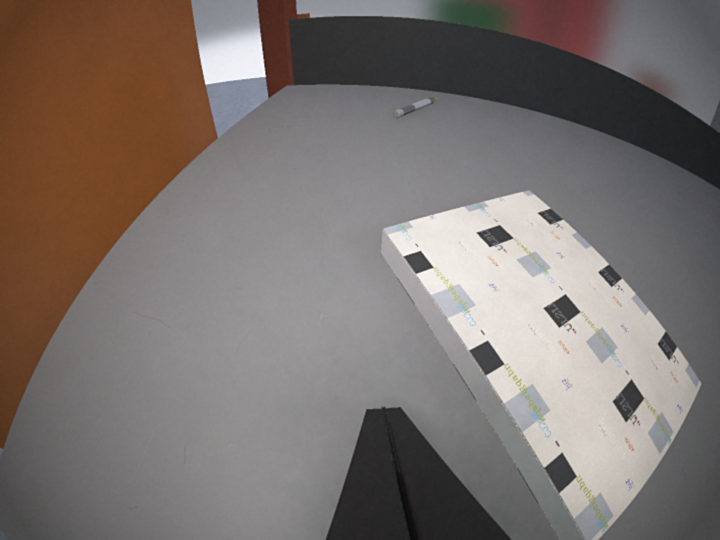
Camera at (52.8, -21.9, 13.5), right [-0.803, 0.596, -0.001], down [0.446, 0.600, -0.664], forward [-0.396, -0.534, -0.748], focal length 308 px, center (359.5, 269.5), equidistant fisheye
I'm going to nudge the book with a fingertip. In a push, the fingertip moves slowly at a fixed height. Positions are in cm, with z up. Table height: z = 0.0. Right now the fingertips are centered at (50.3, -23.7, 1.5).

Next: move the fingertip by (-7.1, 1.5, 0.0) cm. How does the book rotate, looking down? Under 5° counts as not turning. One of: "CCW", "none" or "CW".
none

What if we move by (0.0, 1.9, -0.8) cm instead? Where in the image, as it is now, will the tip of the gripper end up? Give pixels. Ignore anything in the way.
(412, 459)

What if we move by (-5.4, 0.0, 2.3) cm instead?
(493, 315)

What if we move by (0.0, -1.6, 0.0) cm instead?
(358, 389)

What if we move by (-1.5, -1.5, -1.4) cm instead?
(386, 382)

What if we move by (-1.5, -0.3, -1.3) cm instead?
(403, 402)
